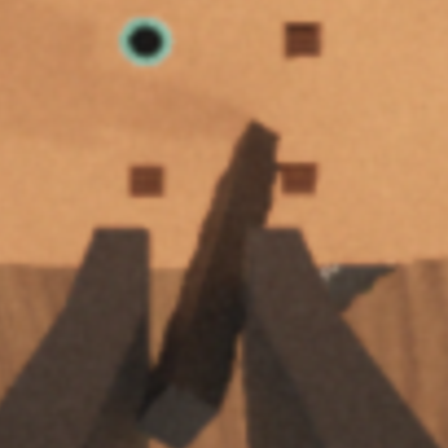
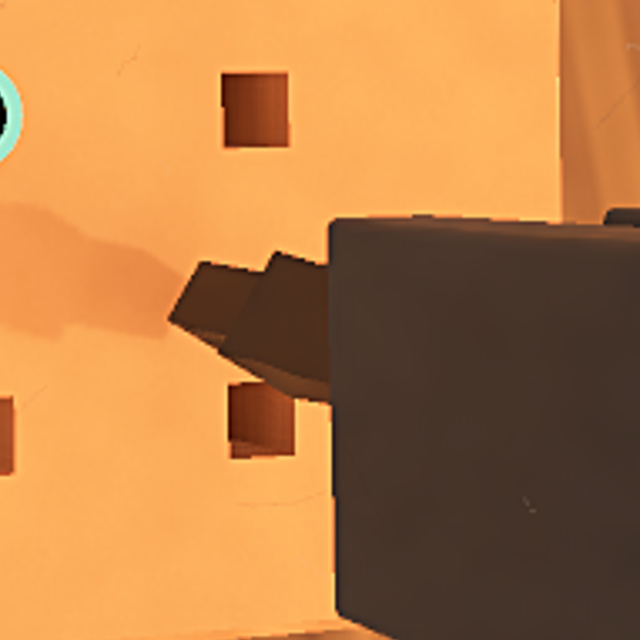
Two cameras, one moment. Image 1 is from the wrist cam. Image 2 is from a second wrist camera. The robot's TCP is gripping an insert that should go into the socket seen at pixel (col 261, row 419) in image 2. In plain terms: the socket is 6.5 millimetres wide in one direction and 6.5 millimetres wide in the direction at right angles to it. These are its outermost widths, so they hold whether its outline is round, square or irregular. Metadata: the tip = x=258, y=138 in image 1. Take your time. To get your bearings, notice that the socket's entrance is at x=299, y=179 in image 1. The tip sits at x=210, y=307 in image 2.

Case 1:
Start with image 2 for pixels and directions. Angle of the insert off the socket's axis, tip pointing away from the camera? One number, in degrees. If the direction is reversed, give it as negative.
10
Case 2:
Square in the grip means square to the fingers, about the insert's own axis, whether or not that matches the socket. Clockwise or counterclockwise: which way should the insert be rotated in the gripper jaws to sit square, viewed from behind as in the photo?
Counterclockwise
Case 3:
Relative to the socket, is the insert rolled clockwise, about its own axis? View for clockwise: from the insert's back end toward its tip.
Yes
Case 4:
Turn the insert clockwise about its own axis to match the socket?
No
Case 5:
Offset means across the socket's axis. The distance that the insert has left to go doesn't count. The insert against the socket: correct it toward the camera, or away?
away
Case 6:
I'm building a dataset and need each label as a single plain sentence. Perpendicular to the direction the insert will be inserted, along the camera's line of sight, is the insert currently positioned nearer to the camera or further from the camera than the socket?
It is positioned nearer to the camera.
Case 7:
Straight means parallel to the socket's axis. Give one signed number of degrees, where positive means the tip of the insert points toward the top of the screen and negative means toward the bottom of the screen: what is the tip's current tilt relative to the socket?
2
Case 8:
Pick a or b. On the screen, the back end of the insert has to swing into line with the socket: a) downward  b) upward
b
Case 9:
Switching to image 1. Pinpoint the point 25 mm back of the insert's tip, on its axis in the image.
x=239, y=205
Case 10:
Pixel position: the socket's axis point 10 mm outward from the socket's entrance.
x=304, y=204
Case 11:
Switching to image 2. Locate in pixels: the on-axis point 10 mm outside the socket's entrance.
x=333, y=435
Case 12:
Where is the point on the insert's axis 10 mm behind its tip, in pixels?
x=261, y=319
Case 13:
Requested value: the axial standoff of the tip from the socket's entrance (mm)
4.7
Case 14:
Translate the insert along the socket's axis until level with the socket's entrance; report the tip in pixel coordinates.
x=180, y=302
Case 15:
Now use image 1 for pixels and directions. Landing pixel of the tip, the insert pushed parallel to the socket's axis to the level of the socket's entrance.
x=256, y=127
